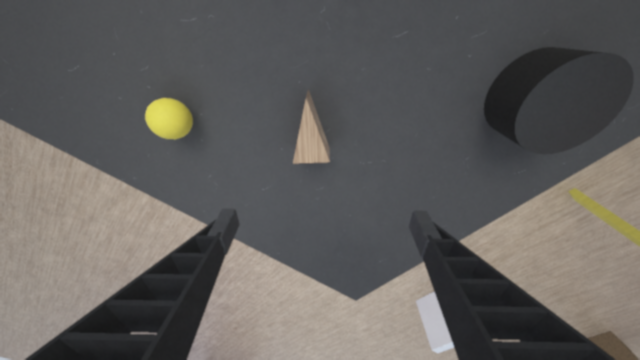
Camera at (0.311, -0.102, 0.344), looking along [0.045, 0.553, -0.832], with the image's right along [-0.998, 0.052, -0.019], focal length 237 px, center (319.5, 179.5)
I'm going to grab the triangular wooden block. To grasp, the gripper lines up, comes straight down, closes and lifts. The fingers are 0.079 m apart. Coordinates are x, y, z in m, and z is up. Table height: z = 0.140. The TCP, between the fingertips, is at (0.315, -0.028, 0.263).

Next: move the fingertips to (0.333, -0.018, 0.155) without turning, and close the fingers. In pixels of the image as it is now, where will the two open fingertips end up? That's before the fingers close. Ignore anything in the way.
(258, 140) and (350, 140)

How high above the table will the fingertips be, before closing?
0.015 m

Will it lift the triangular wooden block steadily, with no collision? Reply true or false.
true
